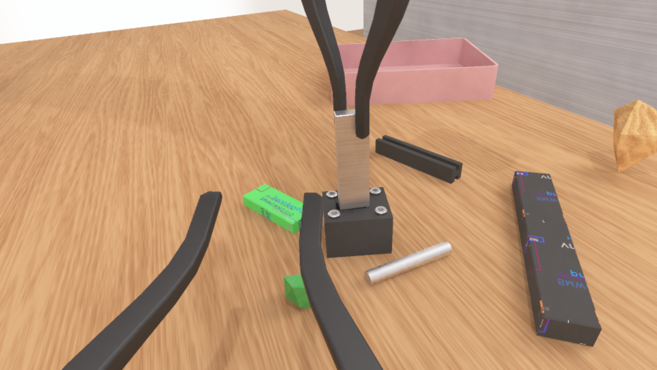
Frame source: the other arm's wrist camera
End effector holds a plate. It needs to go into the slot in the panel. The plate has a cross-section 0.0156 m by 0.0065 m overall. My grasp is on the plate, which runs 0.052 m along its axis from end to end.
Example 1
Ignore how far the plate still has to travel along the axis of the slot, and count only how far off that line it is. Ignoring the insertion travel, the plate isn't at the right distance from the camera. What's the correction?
Move it farther from the camera.

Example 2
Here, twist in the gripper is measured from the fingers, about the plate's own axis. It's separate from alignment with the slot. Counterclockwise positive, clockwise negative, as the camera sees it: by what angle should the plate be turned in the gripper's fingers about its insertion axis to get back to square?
31°

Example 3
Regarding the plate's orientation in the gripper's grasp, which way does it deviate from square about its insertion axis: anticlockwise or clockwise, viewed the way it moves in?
Clockwise

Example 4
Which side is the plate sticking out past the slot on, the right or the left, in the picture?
right

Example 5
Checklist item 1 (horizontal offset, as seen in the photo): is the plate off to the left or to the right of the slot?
Right

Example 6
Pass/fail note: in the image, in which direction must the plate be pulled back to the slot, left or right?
Left
